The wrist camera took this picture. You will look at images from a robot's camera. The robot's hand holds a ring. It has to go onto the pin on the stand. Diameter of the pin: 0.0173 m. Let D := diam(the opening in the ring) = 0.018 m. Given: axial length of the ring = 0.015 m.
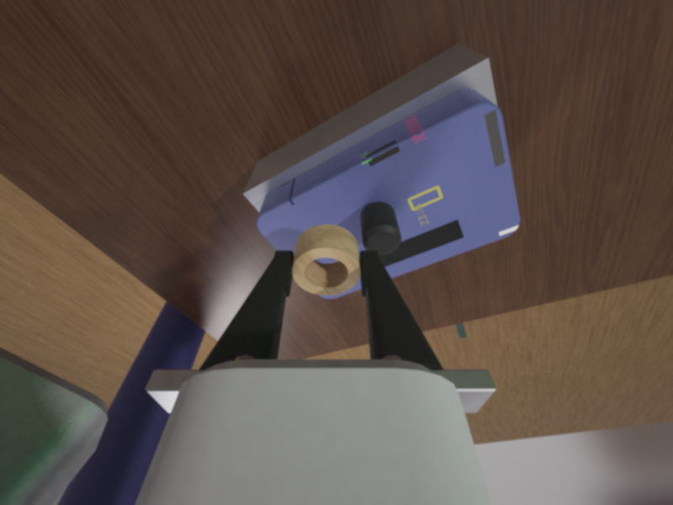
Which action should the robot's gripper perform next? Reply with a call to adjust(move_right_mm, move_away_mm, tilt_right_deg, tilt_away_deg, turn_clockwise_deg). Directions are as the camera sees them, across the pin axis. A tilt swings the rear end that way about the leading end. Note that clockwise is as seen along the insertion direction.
adjust(24.6, -1.0, 0, 0, 0)
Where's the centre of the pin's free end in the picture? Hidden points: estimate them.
(382, 243)
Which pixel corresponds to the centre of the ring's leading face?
(327, 249)
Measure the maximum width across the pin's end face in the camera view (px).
30 px
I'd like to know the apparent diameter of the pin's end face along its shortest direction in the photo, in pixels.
23 px
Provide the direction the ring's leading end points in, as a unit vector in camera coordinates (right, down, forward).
[0.00, -0.67, 0.74]
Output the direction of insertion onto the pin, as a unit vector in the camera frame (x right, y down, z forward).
[0.00, -0.67, 0.74]
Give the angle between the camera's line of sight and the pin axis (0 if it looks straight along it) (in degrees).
41.1 degrees
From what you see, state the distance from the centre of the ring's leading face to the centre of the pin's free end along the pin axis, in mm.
0.1 mm
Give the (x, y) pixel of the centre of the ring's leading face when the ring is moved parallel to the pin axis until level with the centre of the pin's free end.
(327, 248)
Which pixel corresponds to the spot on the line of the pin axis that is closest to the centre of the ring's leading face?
(382, 243)
